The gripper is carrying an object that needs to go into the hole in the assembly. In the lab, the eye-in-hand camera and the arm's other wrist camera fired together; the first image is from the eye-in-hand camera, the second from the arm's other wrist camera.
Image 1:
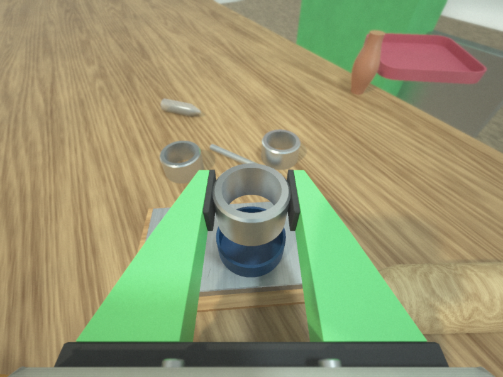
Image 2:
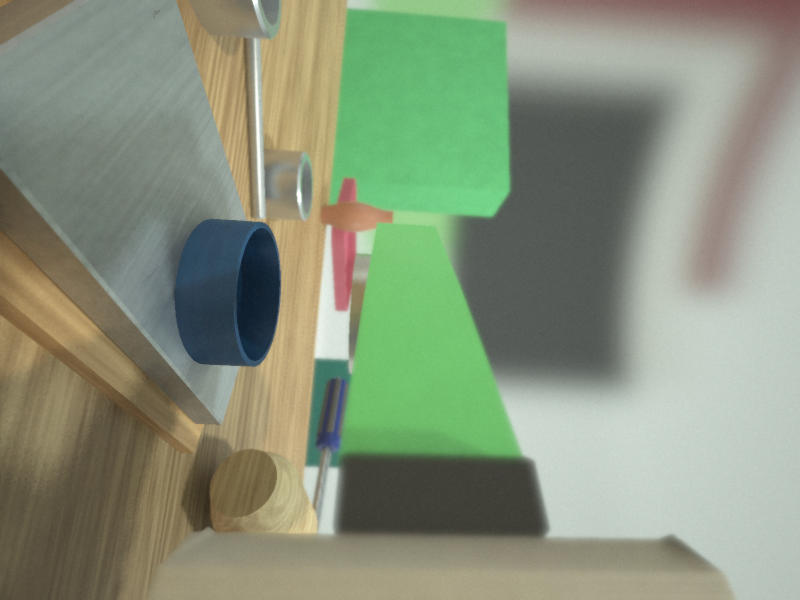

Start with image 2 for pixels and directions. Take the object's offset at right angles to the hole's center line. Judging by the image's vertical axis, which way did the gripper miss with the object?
Down

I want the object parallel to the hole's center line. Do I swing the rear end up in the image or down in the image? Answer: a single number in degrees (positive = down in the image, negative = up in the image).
0

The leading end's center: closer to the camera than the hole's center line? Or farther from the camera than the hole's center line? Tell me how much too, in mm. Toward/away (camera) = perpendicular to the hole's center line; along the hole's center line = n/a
2.9 mm closer

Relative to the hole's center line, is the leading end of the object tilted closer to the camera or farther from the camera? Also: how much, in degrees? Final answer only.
1° closer

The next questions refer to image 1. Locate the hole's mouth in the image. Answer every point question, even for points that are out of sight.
(251, 234)

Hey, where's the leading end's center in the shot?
(251, 214)

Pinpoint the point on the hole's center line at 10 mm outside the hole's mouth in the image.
(250, 224)

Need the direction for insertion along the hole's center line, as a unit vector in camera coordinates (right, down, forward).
[0.00, 0.66, 0.75]

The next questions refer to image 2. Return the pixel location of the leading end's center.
(354, 313)

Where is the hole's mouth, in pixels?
(261, 294)

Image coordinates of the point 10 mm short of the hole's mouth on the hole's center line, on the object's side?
(299, 296)

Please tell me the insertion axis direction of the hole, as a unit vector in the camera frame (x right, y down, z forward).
[-1.00, -0.05, -0.04]

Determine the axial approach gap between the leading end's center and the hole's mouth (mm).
25.1

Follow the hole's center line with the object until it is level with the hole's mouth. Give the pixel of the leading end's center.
(257, 308)

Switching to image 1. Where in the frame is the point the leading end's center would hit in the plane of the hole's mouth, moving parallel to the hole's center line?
(251, 241)
